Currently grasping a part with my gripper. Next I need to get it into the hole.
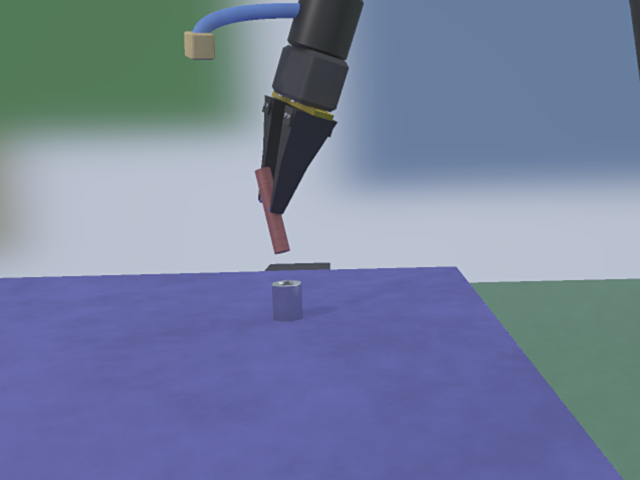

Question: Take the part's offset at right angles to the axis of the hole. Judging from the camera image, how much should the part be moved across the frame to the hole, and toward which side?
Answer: 2.8 mm toward the right

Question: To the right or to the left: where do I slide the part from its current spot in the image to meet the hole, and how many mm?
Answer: To the right, 2.8 mm

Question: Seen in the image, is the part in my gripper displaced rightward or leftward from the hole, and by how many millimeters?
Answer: Leftward, 2.8 mm

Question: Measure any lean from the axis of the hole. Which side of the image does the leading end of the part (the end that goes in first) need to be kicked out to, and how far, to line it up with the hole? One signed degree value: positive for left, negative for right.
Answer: 11°

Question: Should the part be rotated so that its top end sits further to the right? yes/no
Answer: yes

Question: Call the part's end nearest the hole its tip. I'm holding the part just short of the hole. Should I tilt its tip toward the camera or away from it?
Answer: Away from the camera.

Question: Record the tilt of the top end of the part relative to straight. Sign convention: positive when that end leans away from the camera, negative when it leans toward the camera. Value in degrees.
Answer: 17°
